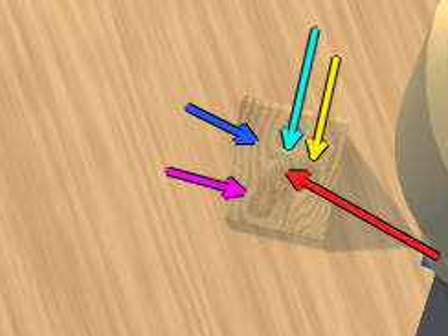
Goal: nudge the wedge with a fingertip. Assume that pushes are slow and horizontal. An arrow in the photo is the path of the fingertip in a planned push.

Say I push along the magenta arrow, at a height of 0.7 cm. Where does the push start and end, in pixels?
From [168, 171] to [241, 191]

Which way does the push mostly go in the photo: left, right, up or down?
right

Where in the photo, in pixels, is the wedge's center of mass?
[287, 157]

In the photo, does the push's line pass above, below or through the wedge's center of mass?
Below it

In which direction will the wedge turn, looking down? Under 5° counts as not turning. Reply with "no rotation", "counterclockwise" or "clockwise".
counterclockwise
